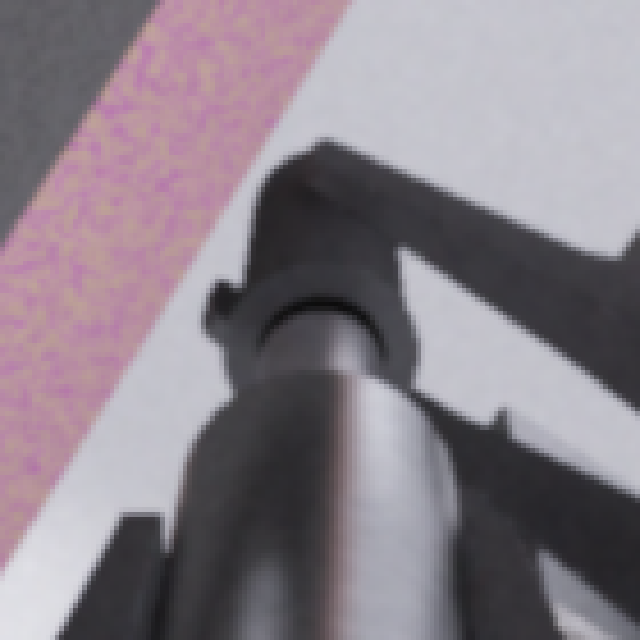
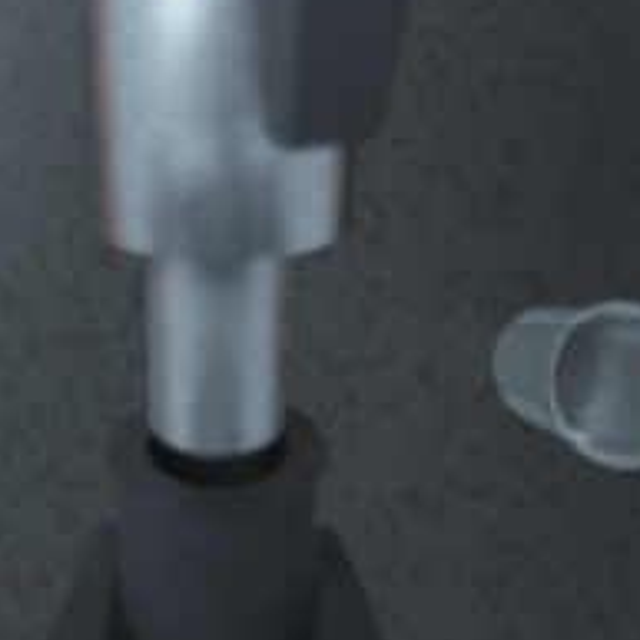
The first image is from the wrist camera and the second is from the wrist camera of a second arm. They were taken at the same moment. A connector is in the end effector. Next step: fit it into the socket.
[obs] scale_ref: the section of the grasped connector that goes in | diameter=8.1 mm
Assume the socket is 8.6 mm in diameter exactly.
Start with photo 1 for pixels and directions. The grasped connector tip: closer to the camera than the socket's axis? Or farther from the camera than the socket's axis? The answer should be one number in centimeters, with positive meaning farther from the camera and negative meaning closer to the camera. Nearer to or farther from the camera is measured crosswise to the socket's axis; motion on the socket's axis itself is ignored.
0.00
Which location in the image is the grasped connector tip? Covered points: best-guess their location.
(319, 359)
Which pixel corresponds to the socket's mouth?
(321, 354)
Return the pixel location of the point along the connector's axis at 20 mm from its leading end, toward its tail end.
(314, 569)
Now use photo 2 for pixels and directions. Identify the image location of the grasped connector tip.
(216, 433)
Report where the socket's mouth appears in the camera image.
(216, 445)
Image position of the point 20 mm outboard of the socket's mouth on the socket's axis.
(218, 123)
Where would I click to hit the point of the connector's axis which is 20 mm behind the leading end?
(218, 109)
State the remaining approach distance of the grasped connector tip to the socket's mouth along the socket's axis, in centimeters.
0.07 cm
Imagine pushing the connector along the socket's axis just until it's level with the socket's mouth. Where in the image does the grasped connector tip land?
(216, 444)
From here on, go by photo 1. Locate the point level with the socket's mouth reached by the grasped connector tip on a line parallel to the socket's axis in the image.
(320, 353)
